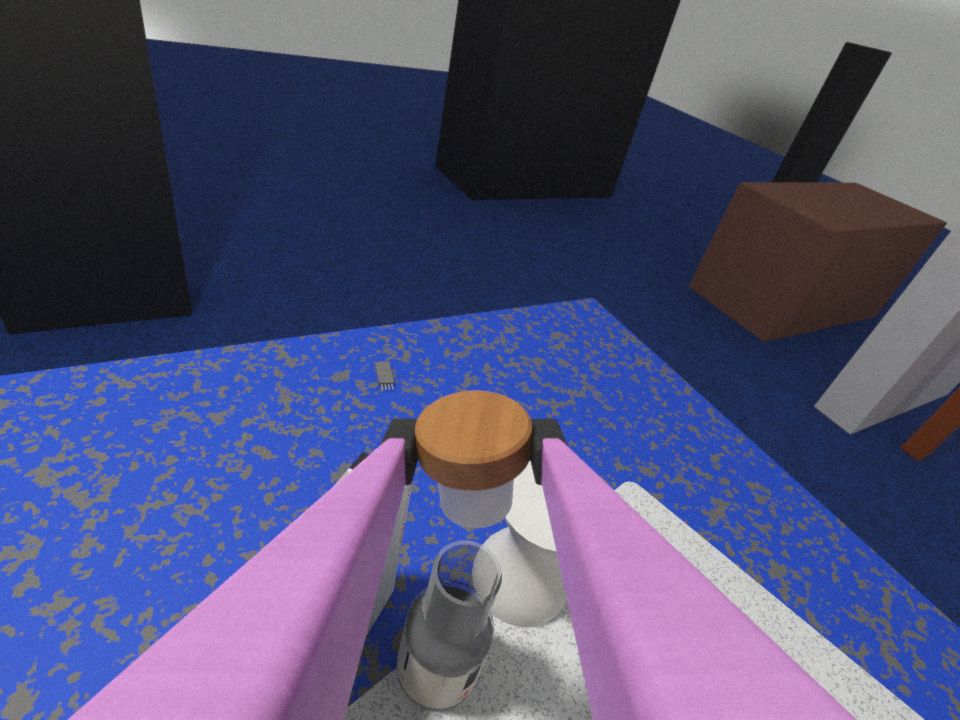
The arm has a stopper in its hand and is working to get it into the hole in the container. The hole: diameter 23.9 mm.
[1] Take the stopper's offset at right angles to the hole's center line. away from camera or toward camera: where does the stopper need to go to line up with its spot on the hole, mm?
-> away from camera, 12.3 mm

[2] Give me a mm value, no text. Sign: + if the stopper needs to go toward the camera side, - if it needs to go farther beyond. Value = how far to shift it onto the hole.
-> -12.3

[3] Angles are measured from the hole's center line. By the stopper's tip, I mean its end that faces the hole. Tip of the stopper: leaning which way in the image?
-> Right

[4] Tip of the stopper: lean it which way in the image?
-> Left

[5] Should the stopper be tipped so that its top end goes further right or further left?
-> right

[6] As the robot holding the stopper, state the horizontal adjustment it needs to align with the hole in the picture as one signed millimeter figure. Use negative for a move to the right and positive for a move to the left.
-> -4.4 mm

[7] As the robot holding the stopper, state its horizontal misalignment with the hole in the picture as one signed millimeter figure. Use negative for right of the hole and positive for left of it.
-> +4.4 mm

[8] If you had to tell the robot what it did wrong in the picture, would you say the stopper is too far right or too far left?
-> I'd say it's too far left.

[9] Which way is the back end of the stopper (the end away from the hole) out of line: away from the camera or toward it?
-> Away from the camera

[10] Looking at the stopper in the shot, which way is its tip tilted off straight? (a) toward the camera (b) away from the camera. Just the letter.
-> a
